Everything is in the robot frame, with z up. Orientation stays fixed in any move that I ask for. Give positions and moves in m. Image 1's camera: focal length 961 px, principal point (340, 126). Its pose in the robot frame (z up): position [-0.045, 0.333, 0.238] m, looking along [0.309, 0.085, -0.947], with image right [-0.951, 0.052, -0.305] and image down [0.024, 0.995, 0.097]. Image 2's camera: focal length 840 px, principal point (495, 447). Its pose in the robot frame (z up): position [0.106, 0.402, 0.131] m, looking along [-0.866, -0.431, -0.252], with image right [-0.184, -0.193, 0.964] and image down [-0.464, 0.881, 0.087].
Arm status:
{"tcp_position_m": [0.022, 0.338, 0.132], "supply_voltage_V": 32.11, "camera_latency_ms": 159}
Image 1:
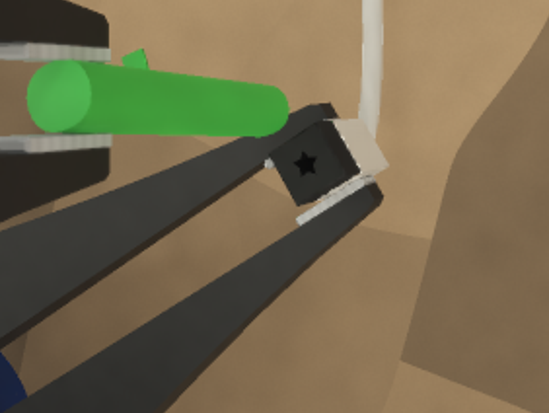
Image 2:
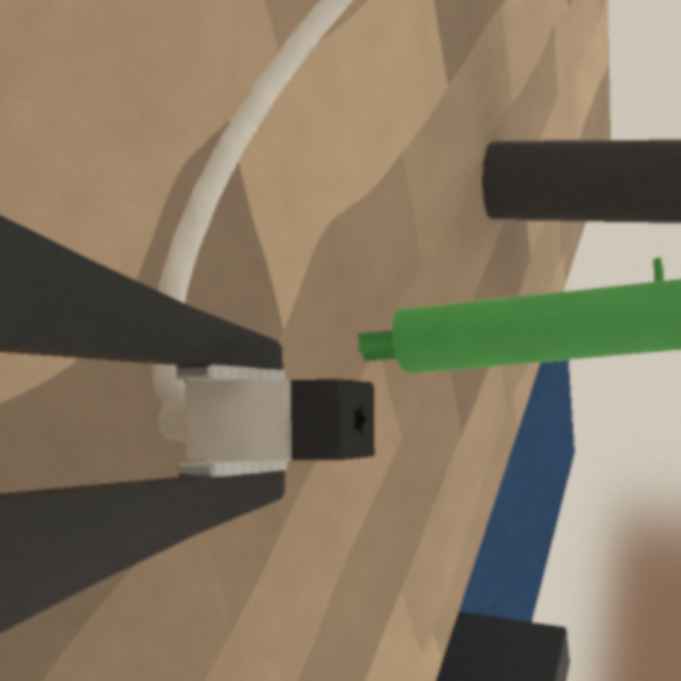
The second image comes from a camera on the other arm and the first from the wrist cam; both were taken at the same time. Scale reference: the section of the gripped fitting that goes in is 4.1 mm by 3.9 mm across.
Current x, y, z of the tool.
[0.022, 0.338, 0.132]

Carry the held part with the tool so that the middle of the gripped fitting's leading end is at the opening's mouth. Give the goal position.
[0.018, 0.347, 0.133]
